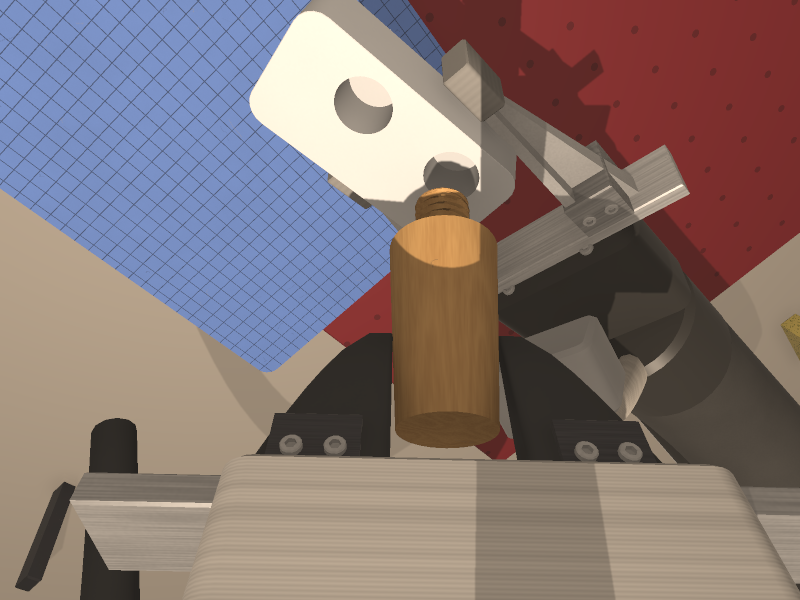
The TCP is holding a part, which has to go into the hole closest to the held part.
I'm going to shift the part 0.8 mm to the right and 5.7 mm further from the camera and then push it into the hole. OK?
Not yet. That move goes the wrong way. Tilt the part's tail end 10° to the left and 11° nearer to the camera, pivoting on its tip. Shift the part 0.8 mm to the right and 5.7 mm nearer to the camera. Then push it straight in.
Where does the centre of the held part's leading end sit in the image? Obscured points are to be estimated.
(442, 205)
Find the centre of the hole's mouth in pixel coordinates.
(451, 177)
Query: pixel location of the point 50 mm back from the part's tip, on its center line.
(445, 358)
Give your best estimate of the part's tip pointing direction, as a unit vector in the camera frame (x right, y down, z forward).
[0.03, -0.83, 0.55]
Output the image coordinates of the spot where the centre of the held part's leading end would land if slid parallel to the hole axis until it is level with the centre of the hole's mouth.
(444, 192)
